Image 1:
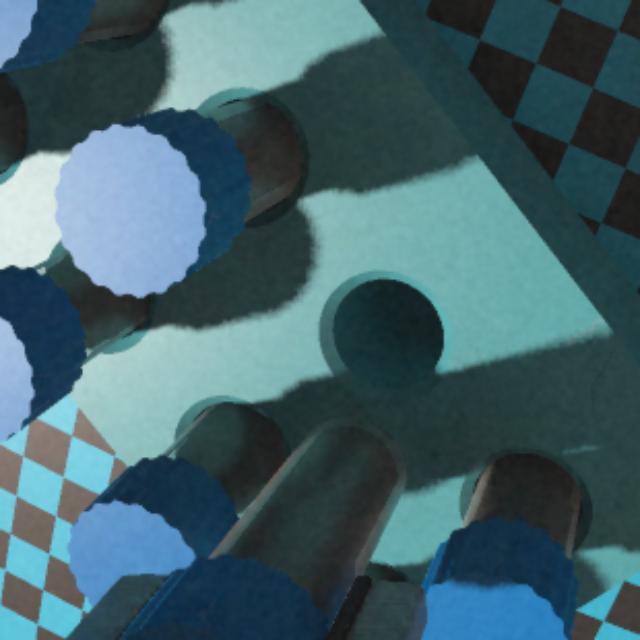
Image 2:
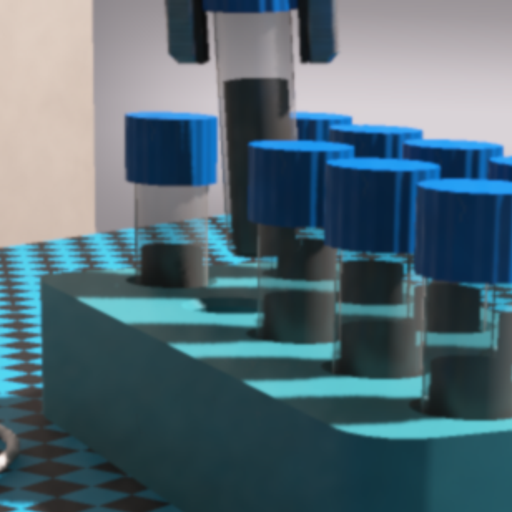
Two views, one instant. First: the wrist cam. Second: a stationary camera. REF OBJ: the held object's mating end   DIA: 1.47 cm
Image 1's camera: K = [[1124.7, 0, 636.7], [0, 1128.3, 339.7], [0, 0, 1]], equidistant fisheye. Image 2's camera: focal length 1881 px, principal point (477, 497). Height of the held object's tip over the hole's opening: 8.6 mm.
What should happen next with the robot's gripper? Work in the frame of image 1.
Swing the held object's tail end 3° left and 4° toward the bottom of the picture, pivoting on its leading end. Shift the held object 3.3 mm right and 14.9 mm toward the top of the picture. Then slide it straight in.
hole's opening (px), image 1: (384, 338)
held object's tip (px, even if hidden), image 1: (353, 467)
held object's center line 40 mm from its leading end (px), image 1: (263, 609)
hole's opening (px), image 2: (230, 305)
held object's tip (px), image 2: (264, 251)
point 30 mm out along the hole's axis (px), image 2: (231, 147)
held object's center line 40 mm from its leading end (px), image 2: (253, 45)
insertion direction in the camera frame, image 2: [-0.04, 0.96, 0.27]
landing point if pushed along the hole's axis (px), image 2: (264, 294)
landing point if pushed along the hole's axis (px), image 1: (370, 441)
